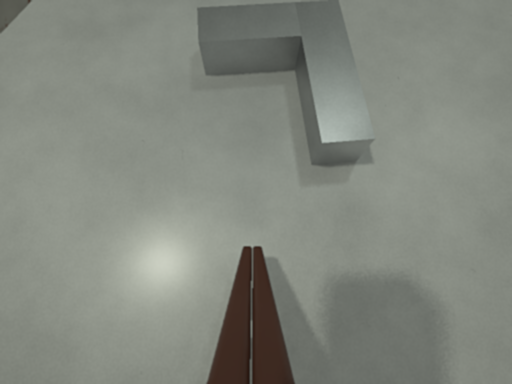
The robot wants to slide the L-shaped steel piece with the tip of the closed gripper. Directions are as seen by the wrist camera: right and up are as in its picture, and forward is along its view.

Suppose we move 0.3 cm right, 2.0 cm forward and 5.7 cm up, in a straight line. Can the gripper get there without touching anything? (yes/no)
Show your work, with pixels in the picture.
Path of the gripper's tip: (252, 257) to (260, 116)
Height above the table: 1.6 cm to 1.6 cm
Nothing is in the way.
Answer: yes
